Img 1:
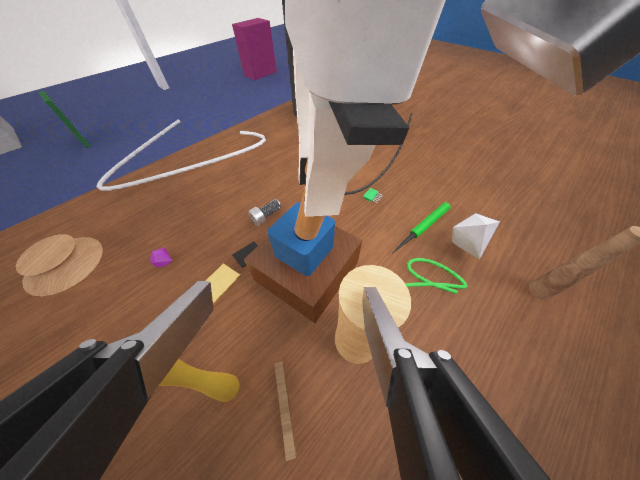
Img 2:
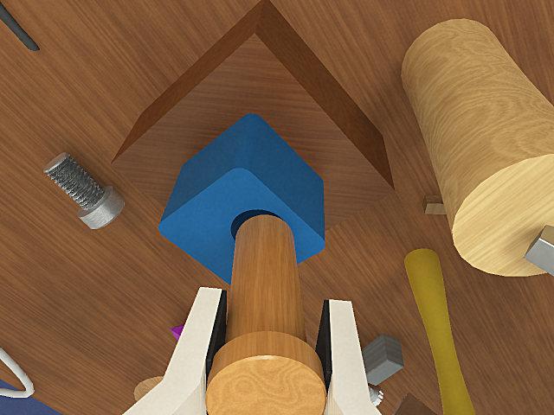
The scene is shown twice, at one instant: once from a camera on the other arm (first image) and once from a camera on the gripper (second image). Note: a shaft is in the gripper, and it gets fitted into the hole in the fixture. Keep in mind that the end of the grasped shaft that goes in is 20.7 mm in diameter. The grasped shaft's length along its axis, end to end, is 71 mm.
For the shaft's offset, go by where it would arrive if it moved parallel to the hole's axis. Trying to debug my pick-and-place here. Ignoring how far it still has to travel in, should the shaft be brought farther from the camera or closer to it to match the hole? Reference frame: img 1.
Farther
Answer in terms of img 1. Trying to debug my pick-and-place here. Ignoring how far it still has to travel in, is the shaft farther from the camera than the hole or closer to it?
Closer
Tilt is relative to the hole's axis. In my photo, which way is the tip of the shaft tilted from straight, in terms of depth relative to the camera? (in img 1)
Away from the camera
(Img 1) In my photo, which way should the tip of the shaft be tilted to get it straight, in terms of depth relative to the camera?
Toward the camera
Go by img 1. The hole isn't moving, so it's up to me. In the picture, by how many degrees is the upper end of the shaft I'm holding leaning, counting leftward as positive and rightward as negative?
-15°
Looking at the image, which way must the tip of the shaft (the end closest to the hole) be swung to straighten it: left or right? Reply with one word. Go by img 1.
right
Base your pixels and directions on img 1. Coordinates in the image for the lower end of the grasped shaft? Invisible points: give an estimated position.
(306, 230)
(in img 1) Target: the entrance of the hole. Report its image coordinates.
(306, 231)
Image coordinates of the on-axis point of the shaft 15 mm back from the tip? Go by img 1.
(309, 219)
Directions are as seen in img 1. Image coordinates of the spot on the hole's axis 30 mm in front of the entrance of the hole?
(303, 207)
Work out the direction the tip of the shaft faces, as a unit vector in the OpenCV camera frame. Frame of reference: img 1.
[-0.24, 0.55, 0.80]
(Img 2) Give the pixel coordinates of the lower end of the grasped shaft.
(264, 240)
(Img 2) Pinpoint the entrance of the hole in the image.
(259, 231)
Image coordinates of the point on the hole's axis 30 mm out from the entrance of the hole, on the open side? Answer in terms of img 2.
(250, 296)
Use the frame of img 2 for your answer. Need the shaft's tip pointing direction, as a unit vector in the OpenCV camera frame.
[-0.03, -0.43, 0.90]
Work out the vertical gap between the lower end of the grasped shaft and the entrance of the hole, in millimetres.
5 mm
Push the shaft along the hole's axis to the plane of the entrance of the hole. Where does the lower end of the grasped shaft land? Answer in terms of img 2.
(265, 232)
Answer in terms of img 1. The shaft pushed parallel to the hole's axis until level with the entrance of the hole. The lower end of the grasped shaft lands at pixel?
(306, 233)
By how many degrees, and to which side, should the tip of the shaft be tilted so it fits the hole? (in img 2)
4° to the right
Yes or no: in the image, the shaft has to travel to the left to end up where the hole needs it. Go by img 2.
Yes
